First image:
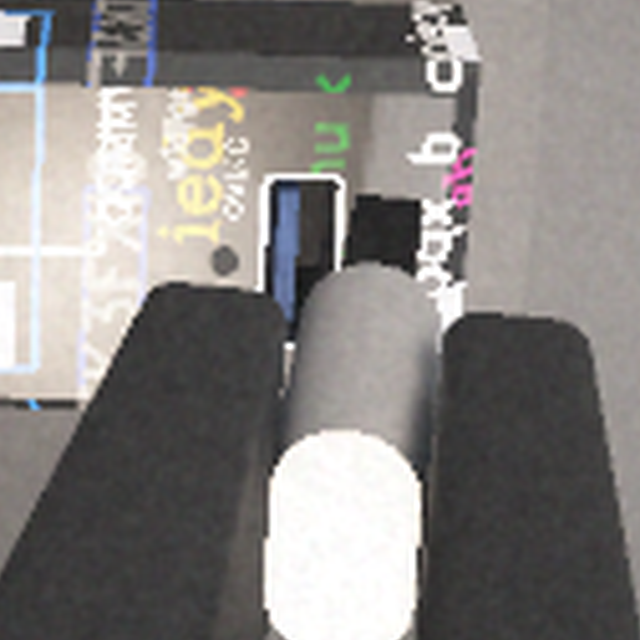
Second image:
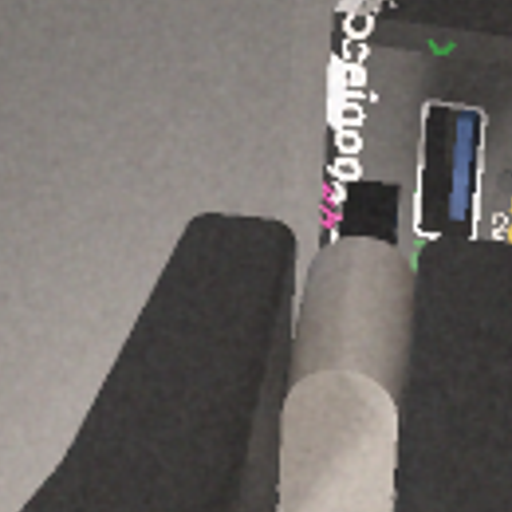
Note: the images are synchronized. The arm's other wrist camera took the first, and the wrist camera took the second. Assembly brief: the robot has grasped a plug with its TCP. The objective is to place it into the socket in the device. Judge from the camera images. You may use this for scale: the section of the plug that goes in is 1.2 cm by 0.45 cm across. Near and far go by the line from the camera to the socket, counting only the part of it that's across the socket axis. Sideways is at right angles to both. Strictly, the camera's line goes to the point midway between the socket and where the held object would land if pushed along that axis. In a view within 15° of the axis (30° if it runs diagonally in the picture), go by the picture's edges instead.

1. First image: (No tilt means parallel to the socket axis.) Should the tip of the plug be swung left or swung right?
It should be swung left.

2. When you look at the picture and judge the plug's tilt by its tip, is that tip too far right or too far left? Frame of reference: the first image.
The tip is too far right.

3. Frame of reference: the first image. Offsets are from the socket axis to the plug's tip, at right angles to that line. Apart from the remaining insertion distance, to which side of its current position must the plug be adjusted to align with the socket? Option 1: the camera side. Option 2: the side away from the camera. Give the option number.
2

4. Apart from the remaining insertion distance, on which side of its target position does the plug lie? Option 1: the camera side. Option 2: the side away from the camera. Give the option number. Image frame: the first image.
1

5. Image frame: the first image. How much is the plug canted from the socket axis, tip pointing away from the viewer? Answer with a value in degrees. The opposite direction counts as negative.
1

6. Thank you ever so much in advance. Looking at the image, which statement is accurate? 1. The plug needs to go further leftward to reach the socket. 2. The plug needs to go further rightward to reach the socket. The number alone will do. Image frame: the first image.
1

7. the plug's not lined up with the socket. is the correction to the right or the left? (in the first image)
to the left

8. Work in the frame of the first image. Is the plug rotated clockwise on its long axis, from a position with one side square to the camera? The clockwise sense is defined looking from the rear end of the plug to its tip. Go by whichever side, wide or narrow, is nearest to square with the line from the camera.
no

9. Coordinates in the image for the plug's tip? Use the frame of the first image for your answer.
(383, 280)

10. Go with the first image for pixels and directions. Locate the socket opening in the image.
(299, 261)

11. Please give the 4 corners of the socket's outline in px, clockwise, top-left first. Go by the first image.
(268, 177), (339, 179), (329, 344), (260, 342)

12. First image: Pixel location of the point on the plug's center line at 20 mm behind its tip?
(358, 443)

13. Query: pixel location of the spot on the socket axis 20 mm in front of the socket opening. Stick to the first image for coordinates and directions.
(315, 412)

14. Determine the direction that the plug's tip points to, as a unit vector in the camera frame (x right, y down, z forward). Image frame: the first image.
[0.10, -0.24, 0.96]

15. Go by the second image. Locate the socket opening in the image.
(449, 172)

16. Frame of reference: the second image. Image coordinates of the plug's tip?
(370, 245)

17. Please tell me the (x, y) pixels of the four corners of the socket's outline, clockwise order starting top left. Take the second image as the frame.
(427, 103), (482, 111), (471, 240), (417, 231)

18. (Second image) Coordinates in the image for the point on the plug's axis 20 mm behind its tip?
(350, 375)

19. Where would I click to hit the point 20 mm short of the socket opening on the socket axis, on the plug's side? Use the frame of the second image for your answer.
(401, 280)

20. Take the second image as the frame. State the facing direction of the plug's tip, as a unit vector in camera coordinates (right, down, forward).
[0.10, -0.24, 0.96]

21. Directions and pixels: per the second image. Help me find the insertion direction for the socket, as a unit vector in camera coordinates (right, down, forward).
[0.26, -0.23, 0.94]

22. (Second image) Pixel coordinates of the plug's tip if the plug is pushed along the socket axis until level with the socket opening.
(393, 197)

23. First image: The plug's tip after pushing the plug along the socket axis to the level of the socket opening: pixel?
(372, 218)

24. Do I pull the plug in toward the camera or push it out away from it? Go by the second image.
Pull it in toward the camera, 4.8 mm.
